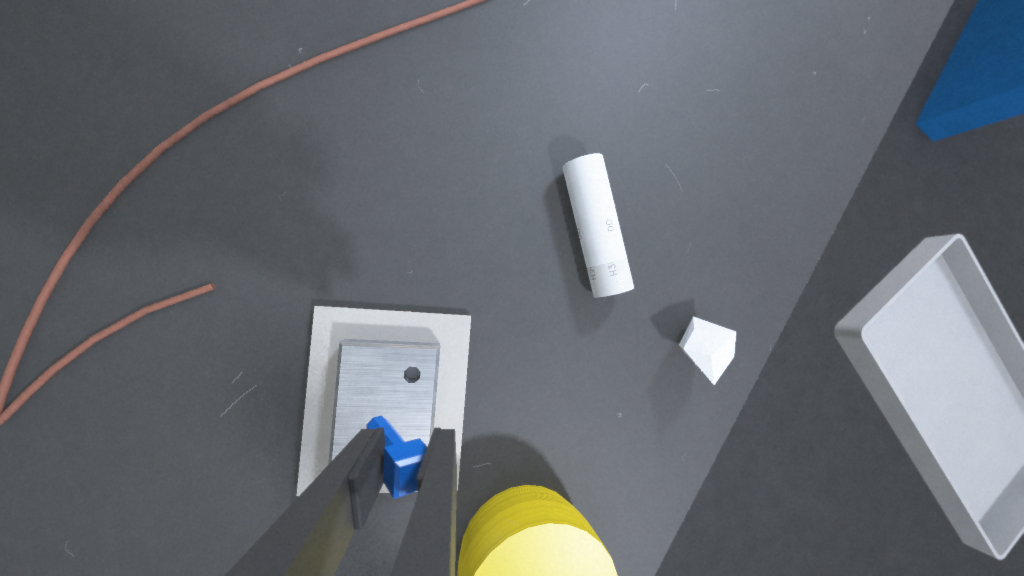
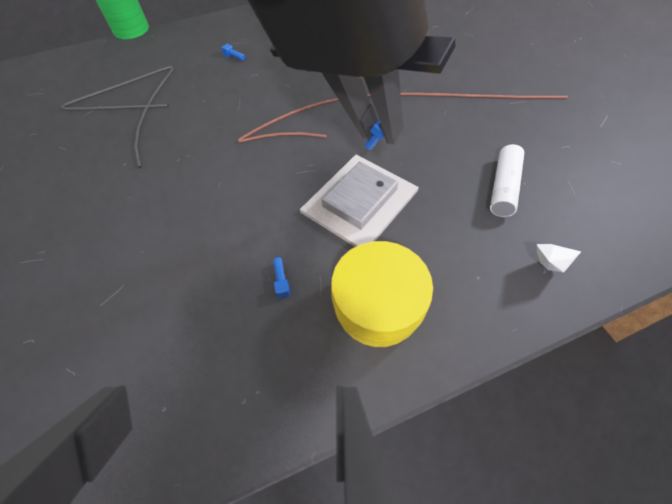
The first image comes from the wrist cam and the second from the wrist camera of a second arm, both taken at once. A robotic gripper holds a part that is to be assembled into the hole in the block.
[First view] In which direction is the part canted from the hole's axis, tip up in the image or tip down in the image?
Up
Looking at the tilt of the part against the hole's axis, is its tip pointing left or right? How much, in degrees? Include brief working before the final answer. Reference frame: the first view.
Tip at x=376, y=425
30 mm back along its center line: x=411, y=472
If it were straight, that would be at x=360, y=464
The difference has a component of 50.0 px right
At about 4.09 px/mm, that's 50.0 / 4.09 = 12.2 mm
Its back end leans asin(12.2 / 30) = 24° that way, so its tip points left
So: 24° left
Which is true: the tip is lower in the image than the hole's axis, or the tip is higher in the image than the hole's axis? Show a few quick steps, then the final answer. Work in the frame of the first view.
Tip at x=376, y=425, hole at x=412, y=374
Gap along the axis ≈ 45.0 mm
Pushed straight in, it lands at x=390, y=392
Its miss has a component of 16.8 px down in the image
Scale that way ≈ 2.28 px/mm
Offset = 16.8 / 2.28 = 7.4 mm
So: Lower
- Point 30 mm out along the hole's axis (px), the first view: x=408, y=390
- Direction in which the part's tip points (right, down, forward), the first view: [-0.60, -0.13, 0.79]
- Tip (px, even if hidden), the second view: x=369, y=145
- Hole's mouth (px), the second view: x=379, y=183
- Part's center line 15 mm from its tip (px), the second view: x=375, y=136
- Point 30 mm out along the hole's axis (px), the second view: x=382, y=158
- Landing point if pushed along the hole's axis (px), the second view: x=366, y=184
